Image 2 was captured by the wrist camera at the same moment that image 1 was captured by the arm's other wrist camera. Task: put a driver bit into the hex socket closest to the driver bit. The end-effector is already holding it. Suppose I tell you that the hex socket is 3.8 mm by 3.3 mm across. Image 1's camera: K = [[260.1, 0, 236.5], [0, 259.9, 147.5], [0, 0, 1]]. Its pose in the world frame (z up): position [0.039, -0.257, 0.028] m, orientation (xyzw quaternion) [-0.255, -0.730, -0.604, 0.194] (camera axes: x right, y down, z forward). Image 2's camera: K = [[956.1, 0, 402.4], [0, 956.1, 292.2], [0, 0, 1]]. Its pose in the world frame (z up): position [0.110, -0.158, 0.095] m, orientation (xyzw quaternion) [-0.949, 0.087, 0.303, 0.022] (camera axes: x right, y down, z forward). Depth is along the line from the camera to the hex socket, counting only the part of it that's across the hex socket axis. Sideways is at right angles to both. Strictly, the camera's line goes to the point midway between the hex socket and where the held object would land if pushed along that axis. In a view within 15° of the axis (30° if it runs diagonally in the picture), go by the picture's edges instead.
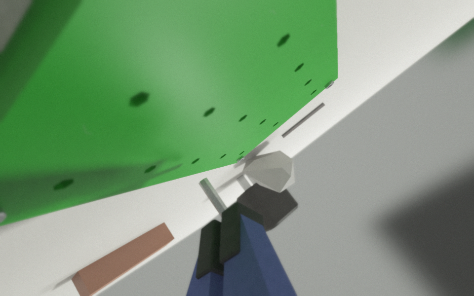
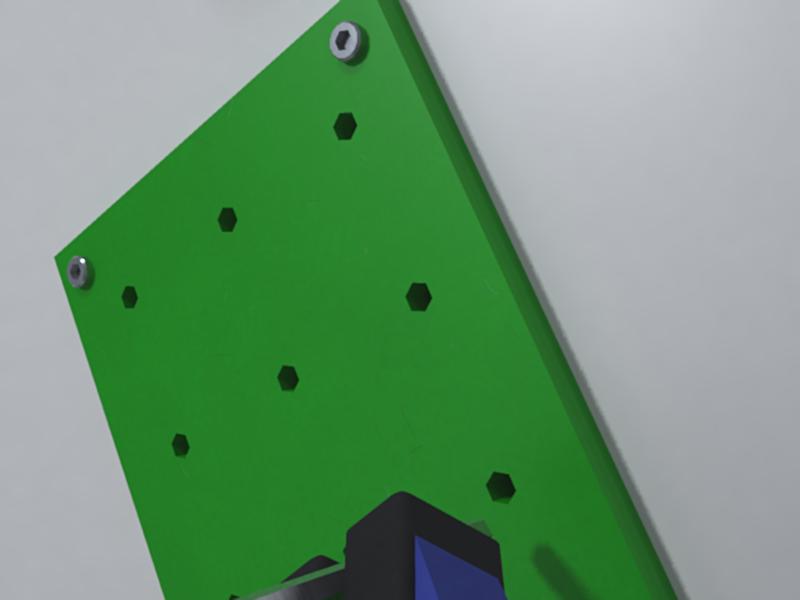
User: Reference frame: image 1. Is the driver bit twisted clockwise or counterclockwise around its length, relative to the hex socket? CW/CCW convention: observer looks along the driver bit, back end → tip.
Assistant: Counterclockwise

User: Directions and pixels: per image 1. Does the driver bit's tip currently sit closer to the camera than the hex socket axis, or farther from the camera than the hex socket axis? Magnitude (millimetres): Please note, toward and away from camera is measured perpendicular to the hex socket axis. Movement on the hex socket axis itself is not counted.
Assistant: Closer, 3.1 mm

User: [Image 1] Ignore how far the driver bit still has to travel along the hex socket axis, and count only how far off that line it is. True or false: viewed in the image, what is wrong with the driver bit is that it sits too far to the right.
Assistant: False

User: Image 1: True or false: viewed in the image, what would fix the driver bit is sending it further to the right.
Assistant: True

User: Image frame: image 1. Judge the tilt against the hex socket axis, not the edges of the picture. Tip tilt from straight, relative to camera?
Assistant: 2° toward the camera.
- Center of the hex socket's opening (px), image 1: (195, 161)
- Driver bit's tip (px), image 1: (202, 180)
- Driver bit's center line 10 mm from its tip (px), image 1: (219, 205)
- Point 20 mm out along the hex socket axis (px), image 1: (229, 209)
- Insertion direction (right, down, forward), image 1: [-0.59, -0.78, 0.19]
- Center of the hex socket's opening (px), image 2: (500, 487)
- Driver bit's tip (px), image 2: (479, 533)
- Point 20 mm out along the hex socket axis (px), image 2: (391, 526)
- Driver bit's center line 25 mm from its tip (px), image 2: (319, 592)
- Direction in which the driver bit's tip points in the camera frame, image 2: [0.57, 0.02, 0.82]
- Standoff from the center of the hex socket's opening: 7.4 mm
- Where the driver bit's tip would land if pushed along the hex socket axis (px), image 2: (514, 518)
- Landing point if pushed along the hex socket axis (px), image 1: (189, 162)

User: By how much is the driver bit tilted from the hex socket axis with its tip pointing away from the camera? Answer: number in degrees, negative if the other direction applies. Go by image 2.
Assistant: +1
